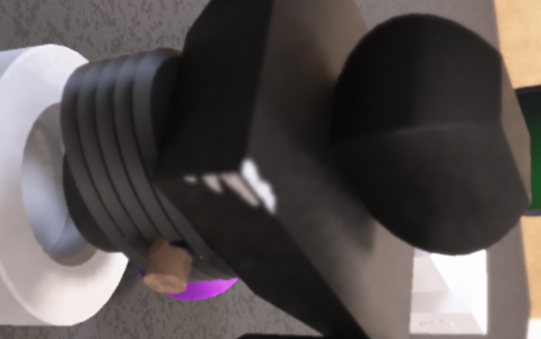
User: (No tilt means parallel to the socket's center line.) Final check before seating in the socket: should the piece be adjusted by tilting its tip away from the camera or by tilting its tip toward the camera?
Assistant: It should be adjusted by tilting its tip 3° toward the camera.
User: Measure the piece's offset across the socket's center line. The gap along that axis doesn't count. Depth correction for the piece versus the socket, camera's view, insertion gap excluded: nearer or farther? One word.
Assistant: nearer
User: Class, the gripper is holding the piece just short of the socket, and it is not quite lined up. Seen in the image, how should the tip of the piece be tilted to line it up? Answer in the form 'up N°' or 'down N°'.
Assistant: up 3°
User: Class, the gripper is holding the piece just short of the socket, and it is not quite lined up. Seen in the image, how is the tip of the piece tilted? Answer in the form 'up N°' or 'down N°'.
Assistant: down 3°
